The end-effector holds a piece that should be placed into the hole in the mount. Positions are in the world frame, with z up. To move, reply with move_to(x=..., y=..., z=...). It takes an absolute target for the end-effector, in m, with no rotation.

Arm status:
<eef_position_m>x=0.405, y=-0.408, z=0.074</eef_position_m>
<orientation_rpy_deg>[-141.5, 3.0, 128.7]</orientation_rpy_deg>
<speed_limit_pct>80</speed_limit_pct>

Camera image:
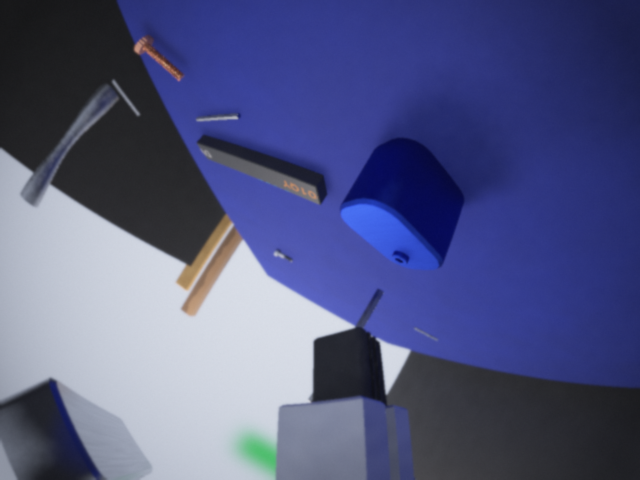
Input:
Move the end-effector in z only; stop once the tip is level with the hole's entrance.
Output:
move_to(x=0.405, y=-0.408, z=0.059)
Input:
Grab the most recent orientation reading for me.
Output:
[-141.5, 3.0, 128.7]
